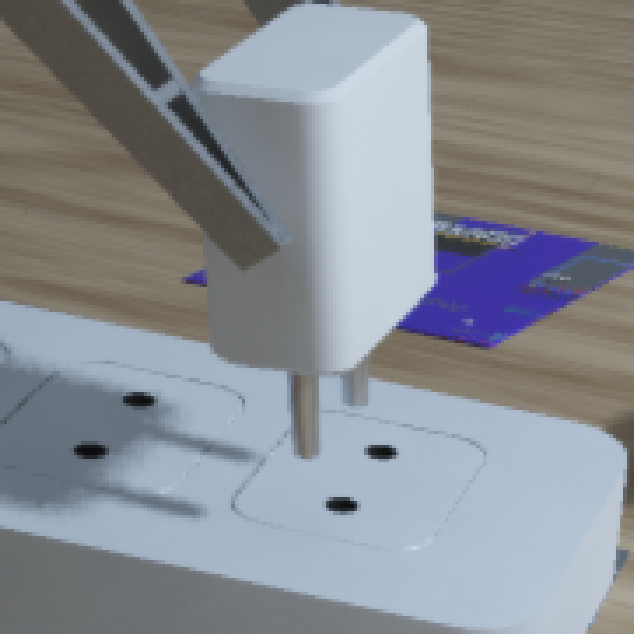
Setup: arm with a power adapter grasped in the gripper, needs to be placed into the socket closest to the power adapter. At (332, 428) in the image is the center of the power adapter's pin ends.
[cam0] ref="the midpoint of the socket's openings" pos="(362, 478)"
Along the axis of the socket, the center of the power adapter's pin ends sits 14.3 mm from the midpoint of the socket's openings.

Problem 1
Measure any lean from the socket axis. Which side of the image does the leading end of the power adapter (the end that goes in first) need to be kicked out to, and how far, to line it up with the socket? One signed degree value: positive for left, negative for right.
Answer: 6°
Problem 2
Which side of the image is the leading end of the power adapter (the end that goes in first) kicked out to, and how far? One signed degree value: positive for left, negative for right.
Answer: -6°
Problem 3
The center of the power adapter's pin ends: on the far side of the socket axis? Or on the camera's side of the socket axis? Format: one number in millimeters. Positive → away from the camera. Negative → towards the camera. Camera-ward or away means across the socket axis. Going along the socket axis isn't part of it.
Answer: -11.2
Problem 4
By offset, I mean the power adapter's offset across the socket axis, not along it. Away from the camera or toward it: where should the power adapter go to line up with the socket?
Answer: Away from it
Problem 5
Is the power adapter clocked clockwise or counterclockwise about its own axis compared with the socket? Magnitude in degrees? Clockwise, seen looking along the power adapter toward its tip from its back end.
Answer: 3° clockwise
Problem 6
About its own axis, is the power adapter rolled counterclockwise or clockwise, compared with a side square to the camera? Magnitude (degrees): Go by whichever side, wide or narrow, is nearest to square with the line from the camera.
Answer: 24° clockwise
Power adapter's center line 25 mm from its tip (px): (324, 274)
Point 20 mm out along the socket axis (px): (369, 363)
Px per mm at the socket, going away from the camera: 3.1
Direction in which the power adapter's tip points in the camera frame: [-0.03, 0.88, 0.47]
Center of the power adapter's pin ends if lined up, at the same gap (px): (367, 397)
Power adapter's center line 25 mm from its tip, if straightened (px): (341, 277)
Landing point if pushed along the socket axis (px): (327, 511)
